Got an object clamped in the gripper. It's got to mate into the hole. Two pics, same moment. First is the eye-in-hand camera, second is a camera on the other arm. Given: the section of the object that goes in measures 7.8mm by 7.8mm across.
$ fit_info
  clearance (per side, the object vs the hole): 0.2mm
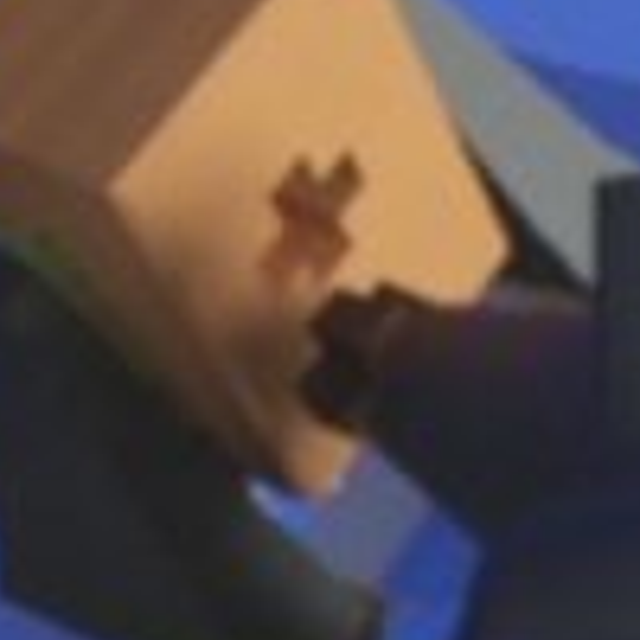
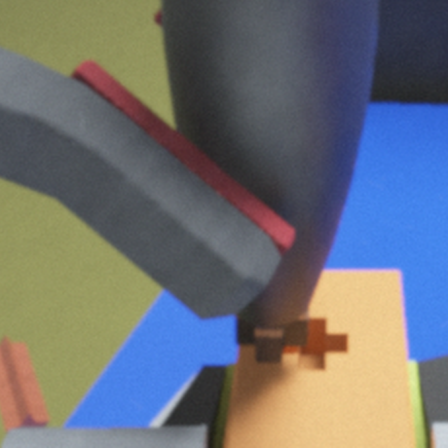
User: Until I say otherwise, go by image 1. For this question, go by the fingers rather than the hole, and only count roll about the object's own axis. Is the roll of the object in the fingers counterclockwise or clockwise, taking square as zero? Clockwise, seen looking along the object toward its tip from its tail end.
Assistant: counterclockwise

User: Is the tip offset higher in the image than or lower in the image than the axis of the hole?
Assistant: lower

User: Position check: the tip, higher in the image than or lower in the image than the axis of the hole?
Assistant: lower

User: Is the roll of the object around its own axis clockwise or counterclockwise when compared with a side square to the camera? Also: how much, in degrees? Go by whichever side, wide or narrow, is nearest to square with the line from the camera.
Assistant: clockwise, 24 degrees
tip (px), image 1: (343, 348)
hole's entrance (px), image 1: (312, 222)
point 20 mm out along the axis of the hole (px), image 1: (624, 352)
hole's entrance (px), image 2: (312, 343)
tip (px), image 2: (272, 336)
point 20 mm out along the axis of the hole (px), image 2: (315, 197)
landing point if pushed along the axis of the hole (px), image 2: (272, 365)
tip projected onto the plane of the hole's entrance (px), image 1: (283, 321)
